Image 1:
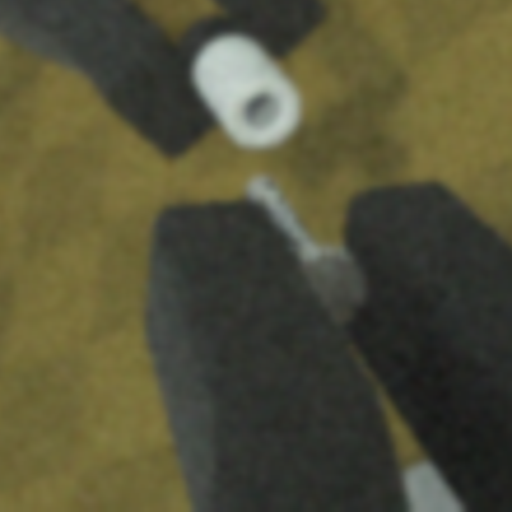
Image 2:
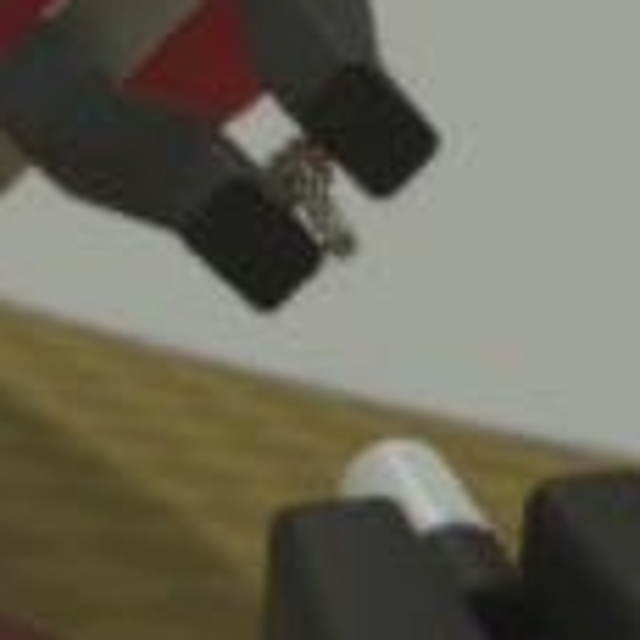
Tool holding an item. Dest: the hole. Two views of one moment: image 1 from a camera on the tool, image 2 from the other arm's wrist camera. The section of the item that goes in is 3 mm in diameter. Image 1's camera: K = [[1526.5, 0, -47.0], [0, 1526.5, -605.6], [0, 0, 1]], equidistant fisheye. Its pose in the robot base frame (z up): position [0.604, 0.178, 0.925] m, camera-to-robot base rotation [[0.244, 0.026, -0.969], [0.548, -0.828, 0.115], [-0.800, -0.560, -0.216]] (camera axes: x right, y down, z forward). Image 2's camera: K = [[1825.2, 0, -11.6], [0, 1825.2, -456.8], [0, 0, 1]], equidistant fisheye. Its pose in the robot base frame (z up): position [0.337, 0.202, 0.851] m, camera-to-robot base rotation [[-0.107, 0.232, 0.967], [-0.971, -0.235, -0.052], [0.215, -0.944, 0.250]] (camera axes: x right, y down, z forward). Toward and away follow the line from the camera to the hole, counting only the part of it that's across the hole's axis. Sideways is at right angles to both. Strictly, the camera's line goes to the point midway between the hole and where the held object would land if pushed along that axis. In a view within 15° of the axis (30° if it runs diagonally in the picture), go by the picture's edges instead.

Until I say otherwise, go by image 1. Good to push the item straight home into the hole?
Not yet. Swing the item's tail end 3° right, pivoting on its tip. Shift the item 9 mm right and 5 mm toward the bottom of the picture. Then slide it straight in.
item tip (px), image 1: (261, 190)
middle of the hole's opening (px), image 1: (264, 113)
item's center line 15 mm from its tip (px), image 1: (303, 261)
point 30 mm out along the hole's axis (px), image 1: (355, 229)
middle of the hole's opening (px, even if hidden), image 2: (391, 486)
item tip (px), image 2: (342, 246)
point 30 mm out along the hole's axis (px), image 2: (301, 345)
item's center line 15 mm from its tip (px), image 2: (307, 190)
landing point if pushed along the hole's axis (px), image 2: (440, 367)
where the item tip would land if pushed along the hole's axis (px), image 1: (185, 80)
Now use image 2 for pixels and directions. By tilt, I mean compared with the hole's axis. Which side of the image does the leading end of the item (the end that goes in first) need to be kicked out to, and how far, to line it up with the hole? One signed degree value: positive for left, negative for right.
-3°
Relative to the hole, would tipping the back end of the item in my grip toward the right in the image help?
No
